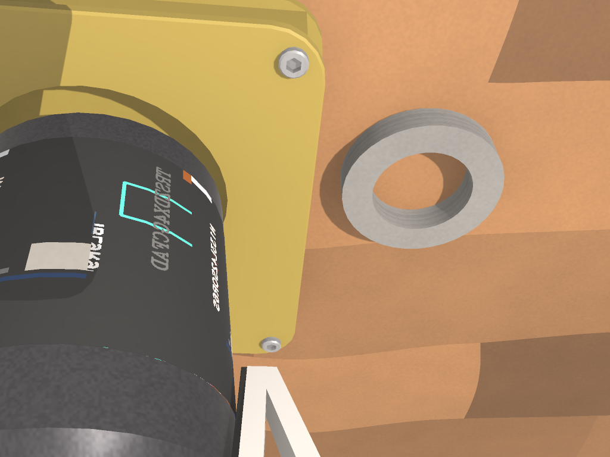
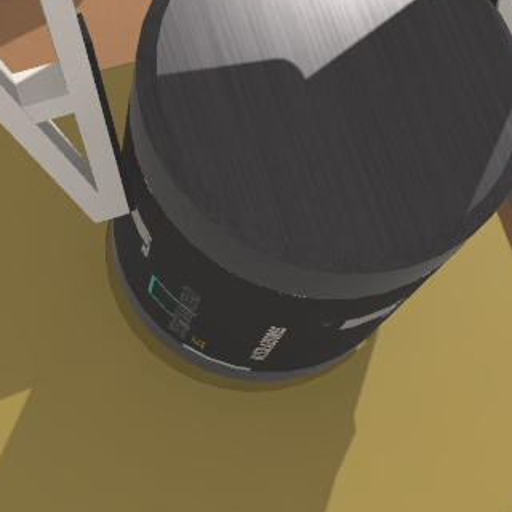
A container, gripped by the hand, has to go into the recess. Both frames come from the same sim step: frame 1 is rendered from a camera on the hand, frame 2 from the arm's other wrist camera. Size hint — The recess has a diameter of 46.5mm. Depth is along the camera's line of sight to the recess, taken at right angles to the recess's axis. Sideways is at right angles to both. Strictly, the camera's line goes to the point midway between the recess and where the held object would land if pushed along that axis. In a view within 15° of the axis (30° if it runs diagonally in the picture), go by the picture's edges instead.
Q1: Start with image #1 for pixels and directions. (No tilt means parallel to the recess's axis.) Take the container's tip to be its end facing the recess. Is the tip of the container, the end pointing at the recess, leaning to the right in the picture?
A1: No
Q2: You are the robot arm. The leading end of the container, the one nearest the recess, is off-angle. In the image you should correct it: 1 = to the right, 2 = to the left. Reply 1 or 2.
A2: 1
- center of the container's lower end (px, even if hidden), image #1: (101, 209)
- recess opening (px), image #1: (104, 194)
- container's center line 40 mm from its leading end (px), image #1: (71, 402)
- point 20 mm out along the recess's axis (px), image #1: (77, 272)
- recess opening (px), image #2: (255, 243)
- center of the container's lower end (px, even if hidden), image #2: (258, 240)
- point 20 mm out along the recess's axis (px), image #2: (261, 203)
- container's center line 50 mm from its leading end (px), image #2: (329, 101)
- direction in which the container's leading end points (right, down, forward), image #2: [-0.24, 0.38, 0.89]
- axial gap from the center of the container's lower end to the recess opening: 4 mm
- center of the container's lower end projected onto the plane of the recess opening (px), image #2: (257, 246)
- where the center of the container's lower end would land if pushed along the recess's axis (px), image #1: (105, 196)
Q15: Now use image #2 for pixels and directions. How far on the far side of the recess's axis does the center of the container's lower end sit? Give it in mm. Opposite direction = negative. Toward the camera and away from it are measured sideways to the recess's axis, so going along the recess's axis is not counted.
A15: -1
